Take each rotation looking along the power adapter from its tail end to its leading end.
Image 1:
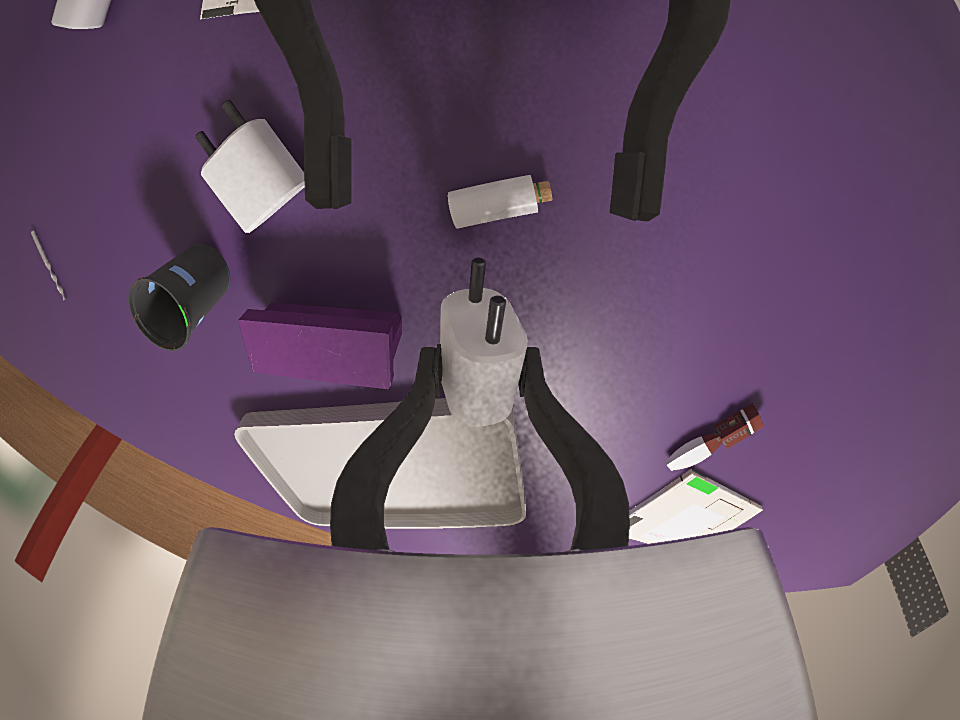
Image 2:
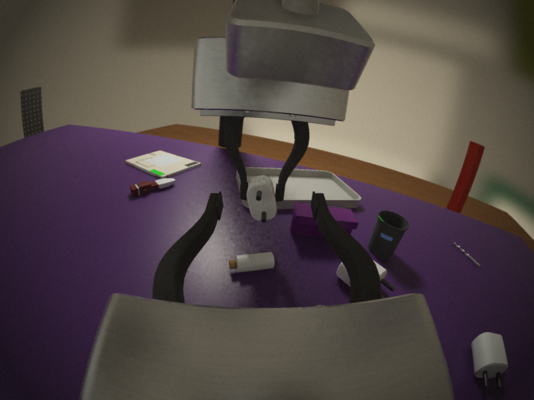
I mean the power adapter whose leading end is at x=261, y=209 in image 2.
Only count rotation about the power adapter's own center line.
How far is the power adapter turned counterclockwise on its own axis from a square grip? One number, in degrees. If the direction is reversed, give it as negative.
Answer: -15.9
